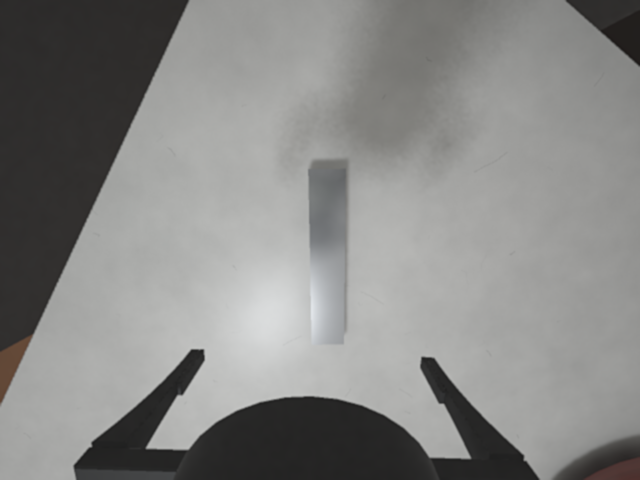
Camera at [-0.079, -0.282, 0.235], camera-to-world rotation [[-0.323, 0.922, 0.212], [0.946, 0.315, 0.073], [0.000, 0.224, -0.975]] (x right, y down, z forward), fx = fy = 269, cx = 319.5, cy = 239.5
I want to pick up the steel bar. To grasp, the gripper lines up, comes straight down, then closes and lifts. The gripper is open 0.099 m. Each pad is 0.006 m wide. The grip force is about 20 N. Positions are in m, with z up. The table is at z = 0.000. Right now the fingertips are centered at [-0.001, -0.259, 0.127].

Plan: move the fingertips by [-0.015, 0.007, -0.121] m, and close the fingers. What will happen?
It's held firmly, and lifts cleanly.

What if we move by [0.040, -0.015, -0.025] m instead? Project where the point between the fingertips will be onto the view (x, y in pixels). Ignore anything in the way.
[267, 381]

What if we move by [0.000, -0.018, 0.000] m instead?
[275, 346]
